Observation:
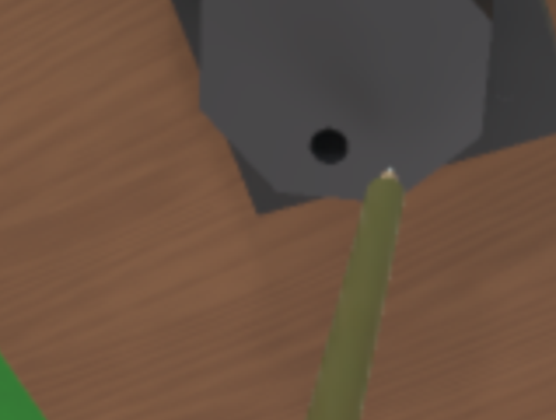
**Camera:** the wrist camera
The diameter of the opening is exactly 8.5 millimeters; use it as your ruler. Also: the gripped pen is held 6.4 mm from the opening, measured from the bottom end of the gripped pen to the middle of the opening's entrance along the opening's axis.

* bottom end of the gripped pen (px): (390, 170)
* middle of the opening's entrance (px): (329, 146)
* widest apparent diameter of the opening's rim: 39 px
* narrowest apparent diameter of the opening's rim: 35 px
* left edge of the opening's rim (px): (310, 141)
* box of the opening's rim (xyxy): [309, 128, 348, 164]
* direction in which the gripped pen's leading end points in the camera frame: [0.23, -0.28, 0.93]
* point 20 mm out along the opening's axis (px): (316, 185)
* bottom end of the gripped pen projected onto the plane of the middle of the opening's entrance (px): (393, 158)
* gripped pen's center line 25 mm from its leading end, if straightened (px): (379, 223)
